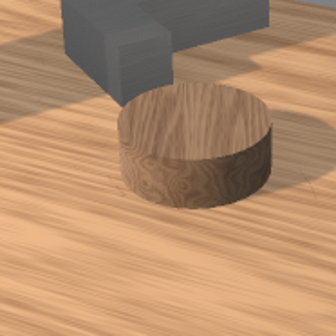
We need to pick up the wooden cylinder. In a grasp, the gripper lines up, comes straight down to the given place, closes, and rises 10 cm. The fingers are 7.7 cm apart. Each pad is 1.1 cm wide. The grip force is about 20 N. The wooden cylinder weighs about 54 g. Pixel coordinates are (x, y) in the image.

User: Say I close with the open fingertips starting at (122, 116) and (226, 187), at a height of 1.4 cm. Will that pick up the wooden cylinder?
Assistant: Yes.
